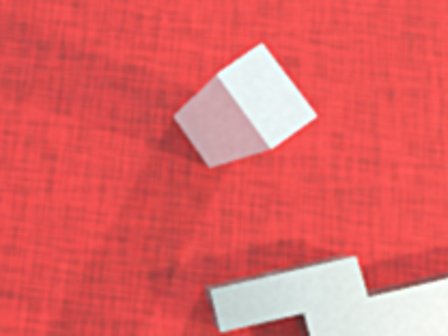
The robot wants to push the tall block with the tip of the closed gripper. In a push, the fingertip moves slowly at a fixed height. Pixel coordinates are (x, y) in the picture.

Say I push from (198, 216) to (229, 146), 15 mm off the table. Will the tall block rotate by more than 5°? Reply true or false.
true

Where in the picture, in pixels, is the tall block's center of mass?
(231, 116)

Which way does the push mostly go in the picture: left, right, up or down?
up
